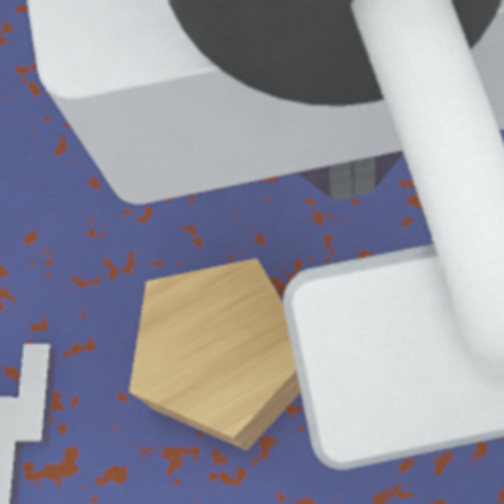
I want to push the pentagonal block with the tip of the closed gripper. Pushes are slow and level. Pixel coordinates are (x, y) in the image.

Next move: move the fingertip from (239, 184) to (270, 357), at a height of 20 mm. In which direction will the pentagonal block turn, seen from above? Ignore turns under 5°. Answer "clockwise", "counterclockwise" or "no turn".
clockwise

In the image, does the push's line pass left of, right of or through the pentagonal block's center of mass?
Right of it

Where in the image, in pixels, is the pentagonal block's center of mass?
(223, 354)

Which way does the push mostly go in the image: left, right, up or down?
down
